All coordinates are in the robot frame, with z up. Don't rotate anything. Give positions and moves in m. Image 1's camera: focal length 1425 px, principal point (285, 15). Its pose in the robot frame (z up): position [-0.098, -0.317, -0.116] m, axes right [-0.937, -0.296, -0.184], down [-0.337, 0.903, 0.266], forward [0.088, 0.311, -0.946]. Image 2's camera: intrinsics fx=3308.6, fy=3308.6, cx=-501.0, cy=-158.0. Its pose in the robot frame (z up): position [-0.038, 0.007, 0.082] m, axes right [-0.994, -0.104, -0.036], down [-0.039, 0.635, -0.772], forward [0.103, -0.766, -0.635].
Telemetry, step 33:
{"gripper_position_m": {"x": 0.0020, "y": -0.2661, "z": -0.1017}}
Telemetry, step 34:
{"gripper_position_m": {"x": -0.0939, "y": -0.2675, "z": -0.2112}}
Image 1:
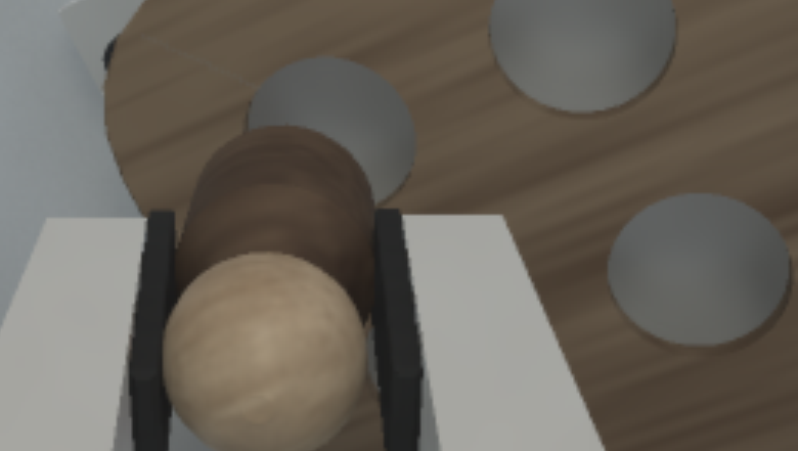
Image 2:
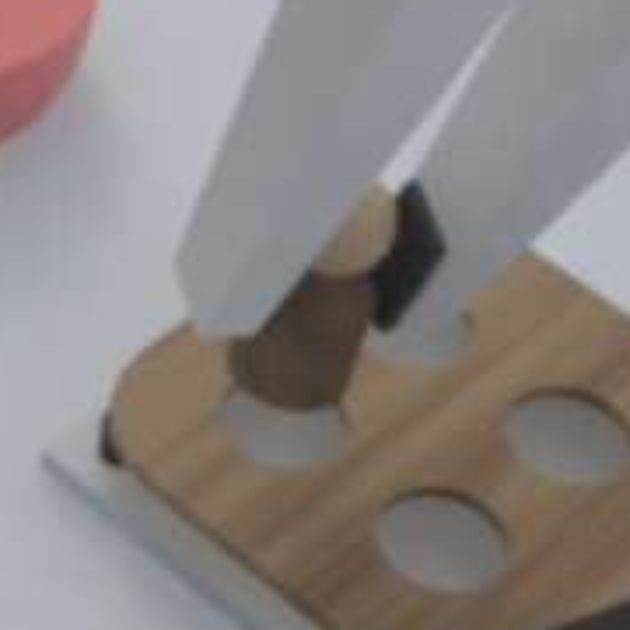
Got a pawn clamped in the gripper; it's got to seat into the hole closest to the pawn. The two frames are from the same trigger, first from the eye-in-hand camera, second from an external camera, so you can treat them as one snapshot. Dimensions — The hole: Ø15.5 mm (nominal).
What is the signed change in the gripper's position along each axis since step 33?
{"x": -0.0959, "y": -0.0014, "z": -0.1095}
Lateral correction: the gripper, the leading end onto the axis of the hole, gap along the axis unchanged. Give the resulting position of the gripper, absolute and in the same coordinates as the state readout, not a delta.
{"x": -0.0952, "y": -0.2698, "z": -0.2112}
